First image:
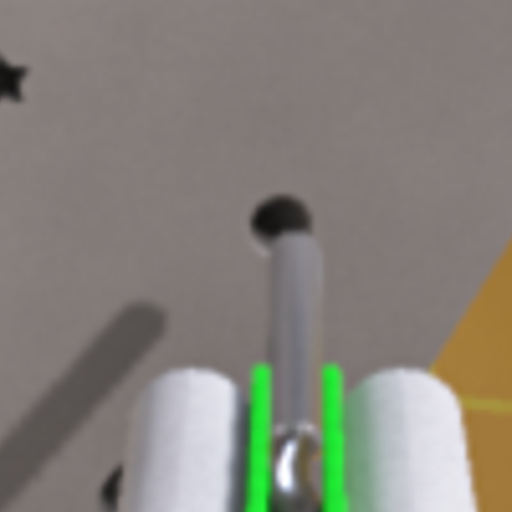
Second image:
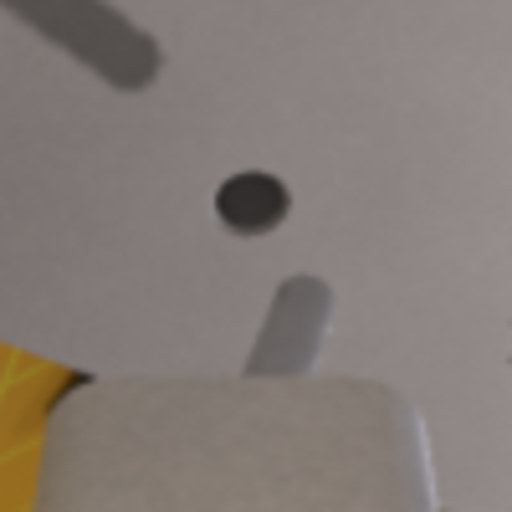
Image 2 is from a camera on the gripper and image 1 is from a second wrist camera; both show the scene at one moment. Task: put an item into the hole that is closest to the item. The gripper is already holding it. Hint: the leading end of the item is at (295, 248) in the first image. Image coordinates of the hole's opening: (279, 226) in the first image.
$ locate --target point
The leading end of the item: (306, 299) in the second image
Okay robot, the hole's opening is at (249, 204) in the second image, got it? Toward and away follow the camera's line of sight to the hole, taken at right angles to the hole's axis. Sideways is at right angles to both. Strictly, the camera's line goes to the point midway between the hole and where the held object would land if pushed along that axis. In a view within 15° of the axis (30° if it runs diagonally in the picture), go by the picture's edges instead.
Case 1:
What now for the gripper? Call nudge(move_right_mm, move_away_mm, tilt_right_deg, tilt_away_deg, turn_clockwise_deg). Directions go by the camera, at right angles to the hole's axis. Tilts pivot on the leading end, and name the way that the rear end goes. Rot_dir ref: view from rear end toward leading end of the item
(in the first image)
nudge(-0.5, 2.8, 16, -14, 0)
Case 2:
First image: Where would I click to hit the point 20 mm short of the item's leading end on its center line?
(295, 397)
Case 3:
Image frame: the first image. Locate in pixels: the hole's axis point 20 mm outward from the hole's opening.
(313, 298)
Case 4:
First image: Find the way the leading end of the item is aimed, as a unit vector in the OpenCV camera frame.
[0.00, -0.55, 0.84]
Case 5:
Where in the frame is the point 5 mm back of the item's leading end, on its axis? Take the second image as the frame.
(294, 331)
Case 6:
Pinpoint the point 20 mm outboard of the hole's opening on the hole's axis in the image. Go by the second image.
(282, 357)
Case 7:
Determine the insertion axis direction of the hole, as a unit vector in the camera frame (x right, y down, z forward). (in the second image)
[-0.10, -0.66, 0.74]
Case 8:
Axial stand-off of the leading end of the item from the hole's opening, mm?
14 mm
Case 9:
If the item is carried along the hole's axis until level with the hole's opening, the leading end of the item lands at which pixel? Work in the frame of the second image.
(282, 195)
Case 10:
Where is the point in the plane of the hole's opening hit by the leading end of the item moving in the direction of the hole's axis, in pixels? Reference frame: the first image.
(272, 201)
